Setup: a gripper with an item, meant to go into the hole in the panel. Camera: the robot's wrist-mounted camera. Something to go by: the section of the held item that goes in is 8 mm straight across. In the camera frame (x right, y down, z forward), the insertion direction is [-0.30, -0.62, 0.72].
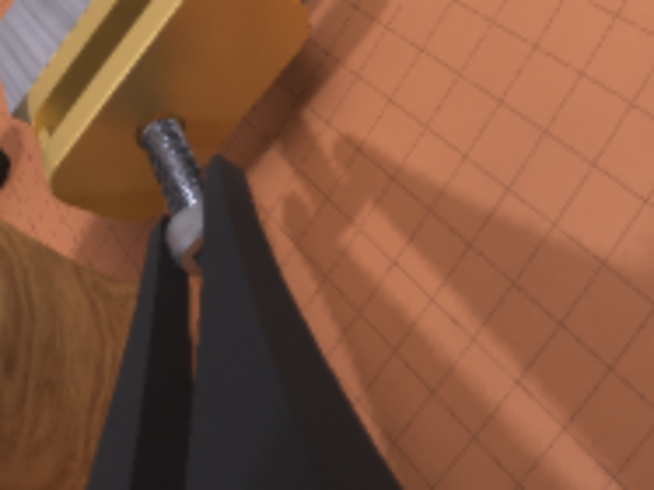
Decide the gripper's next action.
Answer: It's lined up and straight, so push it straight in.
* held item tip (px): (161, 134)
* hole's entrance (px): (160, 133)
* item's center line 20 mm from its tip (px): (193, 209)
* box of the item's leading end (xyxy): [141, 117, 181, 149]
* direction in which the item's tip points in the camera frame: [-0.30, -0.62, 0.72]
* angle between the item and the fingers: 22°
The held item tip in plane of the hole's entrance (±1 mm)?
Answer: yes
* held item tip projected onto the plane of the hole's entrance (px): (161, 133)
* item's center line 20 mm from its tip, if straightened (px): (194, 209)
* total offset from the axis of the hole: 0 mm
